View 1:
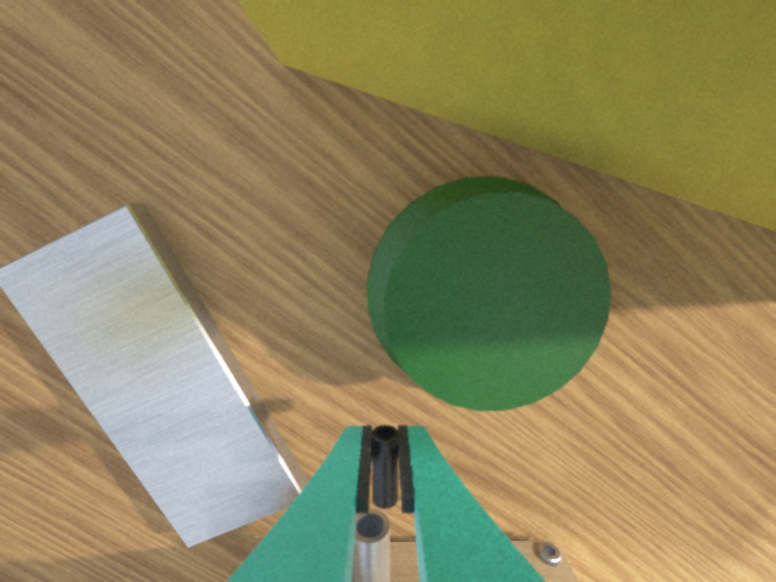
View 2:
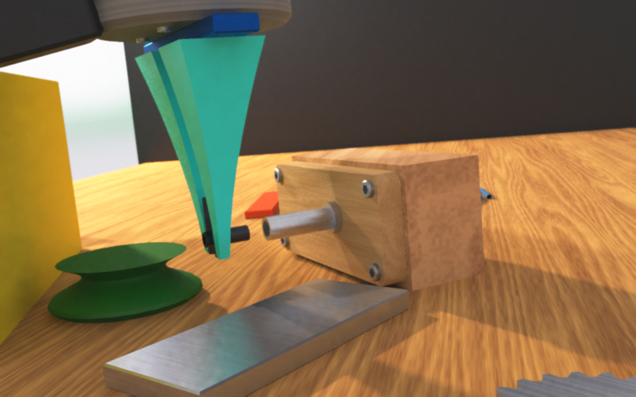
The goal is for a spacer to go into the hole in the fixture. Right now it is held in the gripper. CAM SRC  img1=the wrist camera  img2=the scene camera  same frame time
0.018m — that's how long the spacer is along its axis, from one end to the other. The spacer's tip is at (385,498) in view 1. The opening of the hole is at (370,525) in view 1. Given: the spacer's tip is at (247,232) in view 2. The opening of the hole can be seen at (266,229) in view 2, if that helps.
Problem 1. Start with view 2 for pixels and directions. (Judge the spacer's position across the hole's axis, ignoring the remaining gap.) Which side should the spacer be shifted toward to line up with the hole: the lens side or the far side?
the lens side

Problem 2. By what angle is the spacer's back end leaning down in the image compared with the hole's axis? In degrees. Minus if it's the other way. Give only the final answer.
0
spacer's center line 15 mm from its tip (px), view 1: (385,442)
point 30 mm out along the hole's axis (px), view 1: (368,413)
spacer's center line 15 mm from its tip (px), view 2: (211,238)
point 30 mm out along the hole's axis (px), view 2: (193,241)
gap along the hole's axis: 6.9 mm
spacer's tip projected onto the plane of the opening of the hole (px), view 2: (263,229)
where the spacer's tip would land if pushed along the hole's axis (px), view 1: (385,521)
